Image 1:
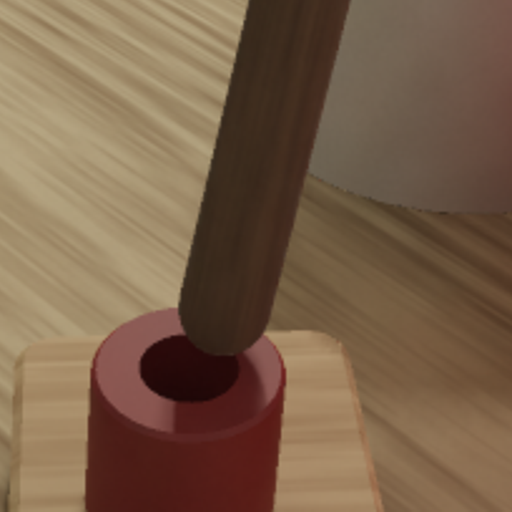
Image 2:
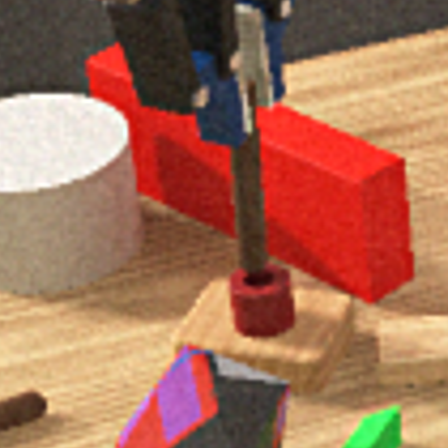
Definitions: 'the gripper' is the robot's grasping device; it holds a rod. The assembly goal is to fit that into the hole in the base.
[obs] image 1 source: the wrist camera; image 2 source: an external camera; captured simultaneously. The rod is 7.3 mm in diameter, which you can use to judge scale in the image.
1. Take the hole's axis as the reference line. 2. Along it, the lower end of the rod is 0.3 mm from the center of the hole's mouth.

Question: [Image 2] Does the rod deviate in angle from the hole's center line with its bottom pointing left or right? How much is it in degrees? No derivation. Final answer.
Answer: 3° left
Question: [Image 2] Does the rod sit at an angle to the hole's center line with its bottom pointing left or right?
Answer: left
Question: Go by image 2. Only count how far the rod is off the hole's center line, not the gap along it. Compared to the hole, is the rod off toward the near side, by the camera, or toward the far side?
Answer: Toward the far side, 3.0 mm.
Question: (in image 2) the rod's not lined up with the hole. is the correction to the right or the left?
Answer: to the right
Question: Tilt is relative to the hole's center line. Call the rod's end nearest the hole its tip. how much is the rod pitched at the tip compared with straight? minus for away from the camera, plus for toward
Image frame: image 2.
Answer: +8°
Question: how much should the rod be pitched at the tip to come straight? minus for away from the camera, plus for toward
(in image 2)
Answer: -8°
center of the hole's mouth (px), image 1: (189, 367)
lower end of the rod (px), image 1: (215, 344)
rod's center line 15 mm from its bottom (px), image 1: (255, 181)
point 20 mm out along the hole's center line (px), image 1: (205, 144)
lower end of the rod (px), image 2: (253, 272)
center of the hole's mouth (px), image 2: (259, 278)
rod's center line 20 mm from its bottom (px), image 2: (248, 196)
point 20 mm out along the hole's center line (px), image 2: (250, 209)
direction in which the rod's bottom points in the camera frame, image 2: [-0.02, 0.90, 0.43]
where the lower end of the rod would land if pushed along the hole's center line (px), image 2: (254, 272)
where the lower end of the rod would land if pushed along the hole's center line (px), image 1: (215, 346)
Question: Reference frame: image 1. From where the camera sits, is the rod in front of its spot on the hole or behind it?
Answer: behind
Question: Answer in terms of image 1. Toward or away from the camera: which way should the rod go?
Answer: Toward the camera
